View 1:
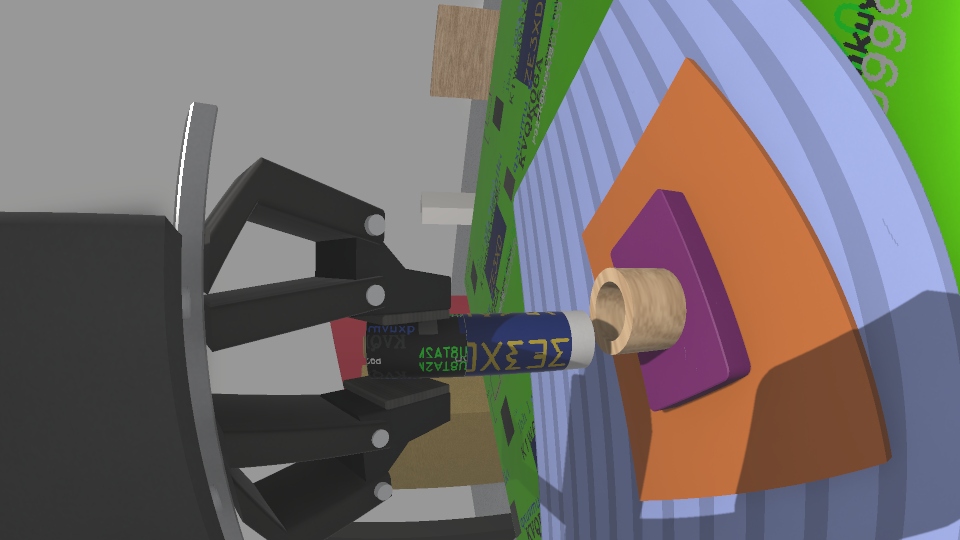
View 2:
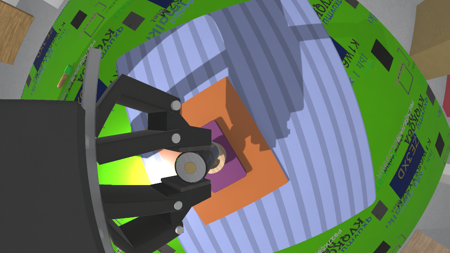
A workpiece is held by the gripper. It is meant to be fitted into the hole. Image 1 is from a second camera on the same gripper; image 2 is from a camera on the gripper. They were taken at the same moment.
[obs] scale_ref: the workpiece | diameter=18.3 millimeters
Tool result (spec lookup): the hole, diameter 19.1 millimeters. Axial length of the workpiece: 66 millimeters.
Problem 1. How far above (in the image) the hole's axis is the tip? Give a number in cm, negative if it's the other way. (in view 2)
+0.86

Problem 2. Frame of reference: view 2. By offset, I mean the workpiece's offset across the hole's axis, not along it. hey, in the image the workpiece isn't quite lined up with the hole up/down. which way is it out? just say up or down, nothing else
up

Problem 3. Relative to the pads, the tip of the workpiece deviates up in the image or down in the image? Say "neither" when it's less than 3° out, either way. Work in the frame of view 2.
neither

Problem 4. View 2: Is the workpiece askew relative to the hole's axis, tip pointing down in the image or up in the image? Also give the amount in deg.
0°

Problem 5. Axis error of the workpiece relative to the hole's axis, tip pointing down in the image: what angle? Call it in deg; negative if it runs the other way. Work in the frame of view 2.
0
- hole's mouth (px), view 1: (609, 311)
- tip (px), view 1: (582, 339)
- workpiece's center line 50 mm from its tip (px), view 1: (420, 346)
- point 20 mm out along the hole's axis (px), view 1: (552, 313)
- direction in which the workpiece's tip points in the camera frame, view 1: [0.98, 0.00, 0.19]
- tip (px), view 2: (209, 151)
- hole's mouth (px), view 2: (210, 159)
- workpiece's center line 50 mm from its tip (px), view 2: (196, 162)
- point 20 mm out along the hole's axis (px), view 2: (206, 163)
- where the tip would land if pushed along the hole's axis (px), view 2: (211, 150)
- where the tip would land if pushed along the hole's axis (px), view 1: (606, 337)

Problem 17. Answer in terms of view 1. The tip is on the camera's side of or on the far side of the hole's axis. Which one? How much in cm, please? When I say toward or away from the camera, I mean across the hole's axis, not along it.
far side, 0.25 cm

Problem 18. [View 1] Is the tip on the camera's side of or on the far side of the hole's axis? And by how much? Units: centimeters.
far side, 0.25 cm
